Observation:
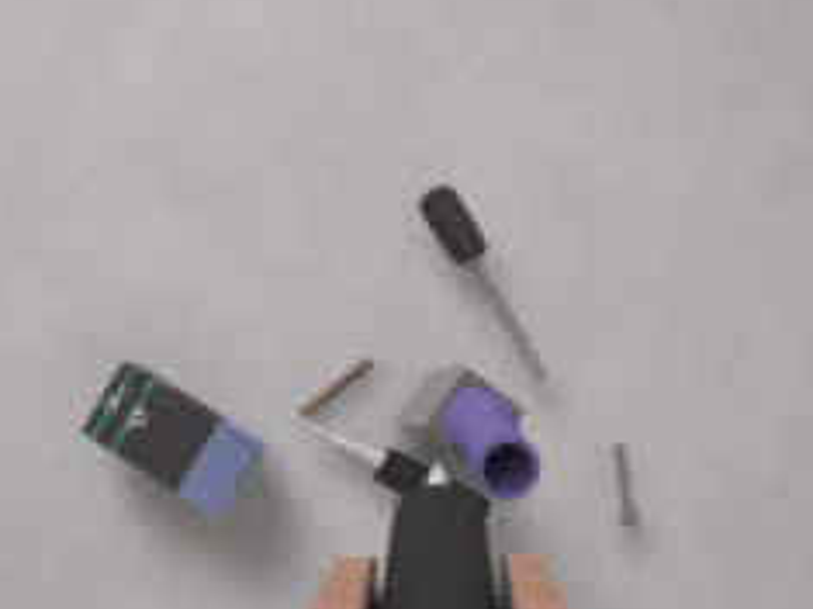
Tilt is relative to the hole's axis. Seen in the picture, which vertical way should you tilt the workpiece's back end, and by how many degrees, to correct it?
Up, 4°
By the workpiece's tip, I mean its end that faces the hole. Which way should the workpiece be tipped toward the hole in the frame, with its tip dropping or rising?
dropping
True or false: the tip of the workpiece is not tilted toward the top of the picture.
False
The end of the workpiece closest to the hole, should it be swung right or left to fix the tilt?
It should be swung left.
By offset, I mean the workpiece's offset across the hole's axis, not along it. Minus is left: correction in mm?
17 mm
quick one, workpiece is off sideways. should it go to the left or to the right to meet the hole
to the right
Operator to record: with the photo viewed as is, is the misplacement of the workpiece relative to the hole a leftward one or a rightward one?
Leftward
